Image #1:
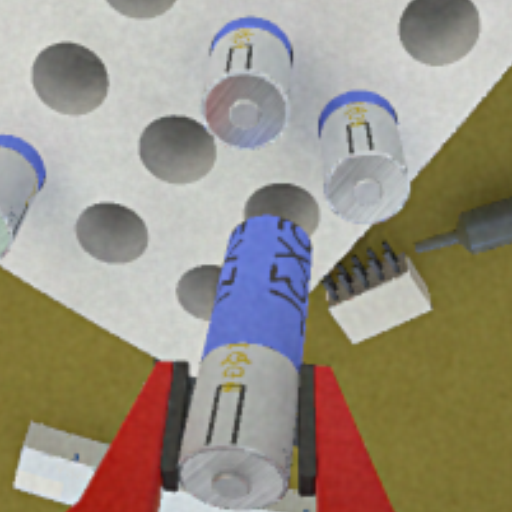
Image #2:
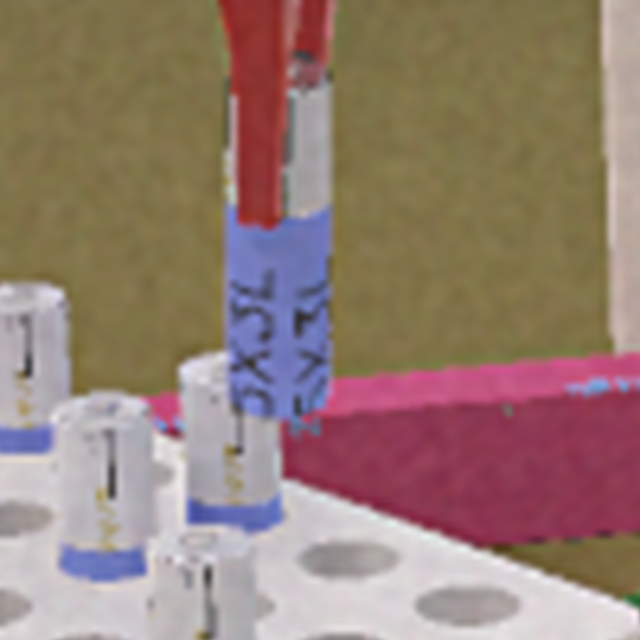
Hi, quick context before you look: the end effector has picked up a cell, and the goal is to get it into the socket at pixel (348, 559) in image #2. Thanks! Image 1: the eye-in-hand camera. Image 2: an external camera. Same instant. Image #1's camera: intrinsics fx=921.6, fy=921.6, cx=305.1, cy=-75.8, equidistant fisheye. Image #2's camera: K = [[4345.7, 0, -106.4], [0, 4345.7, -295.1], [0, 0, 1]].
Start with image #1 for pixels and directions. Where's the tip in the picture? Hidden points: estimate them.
(270, 248)
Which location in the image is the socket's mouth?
(281, 215)
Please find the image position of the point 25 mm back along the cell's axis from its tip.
(253, 349)
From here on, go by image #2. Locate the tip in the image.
(278, 399)
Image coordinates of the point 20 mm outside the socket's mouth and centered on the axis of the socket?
(342, 428)
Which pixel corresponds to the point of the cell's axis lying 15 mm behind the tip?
(278, 303)
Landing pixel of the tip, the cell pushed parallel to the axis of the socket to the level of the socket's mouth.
(285, 560)
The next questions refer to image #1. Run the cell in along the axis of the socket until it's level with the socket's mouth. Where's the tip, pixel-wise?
(273, 176)
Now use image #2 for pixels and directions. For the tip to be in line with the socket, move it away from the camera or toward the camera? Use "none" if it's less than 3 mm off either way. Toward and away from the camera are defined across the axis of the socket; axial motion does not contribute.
none
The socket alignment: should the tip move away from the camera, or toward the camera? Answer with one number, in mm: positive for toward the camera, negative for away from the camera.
0.3
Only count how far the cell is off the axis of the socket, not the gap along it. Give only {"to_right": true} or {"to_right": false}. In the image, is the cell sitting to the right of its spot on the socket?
{"to_right": false}
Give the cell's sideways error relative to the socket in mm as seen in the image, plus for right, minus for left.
-9.0 mm
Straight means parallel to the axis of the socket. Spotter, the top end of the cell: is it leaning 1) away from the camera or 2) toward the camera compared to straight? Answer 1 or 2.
2
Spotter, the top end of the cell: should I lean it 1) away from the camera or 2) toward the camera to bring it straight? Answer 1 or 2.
1
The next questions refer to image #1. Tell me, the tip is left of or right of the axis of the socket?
left
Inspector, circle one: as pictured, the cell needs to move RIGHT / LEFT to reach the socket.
Right
